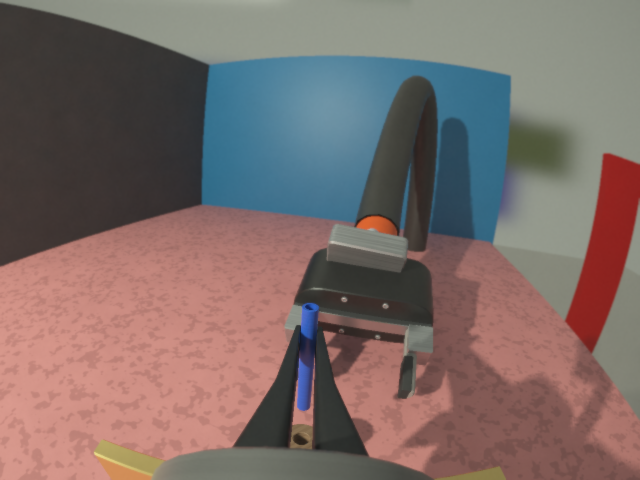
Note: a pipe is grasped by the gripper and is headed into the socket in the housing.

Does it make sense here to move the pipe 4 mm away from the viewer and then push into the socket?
Not yet. That move goes the wrong way. Tilt the pipe's upper end 2.8° away from the viewer, pivoting on its lower end. Move the pipe 4 mm toward the viewer. Then push it straight in.
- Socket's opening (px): (301, 438)
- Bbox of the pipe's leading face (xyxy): [296, 401, 310, 410]
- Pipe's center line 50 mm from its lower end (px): (308, 333)
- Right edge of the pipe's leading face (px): (310, 406)
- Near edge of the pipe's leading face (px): (303, 410)
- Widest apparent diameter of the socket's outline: 16 px
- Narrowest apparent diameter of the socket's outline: 12 px
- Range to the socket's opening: 18.9 cm
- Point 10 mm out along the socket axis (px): (302, 428)
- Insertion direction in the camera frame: [-0.07, 0.96, 0.27]
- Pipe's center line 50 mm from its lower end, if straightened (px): (308, 330)
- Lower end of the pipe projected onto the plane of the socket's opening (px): (301, 432)
